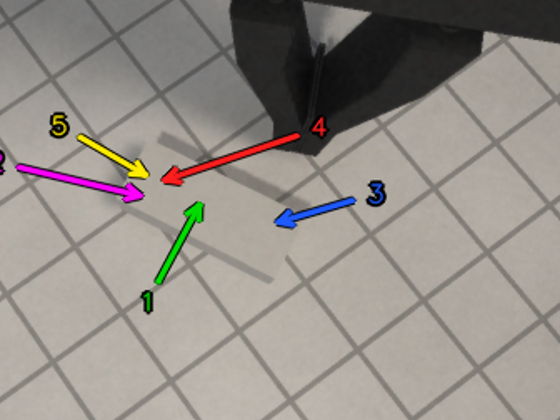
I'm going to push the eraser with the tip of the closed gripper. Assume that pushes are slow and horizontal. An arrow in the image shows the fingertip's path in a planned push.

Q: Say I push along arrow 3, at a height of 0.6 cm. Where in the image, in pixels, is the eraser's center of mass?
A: (209, 212)

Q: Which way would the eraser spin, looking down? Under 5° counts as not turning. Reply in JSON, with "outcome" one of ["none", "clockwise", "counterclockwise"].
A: {"outcome": "clockwise"}
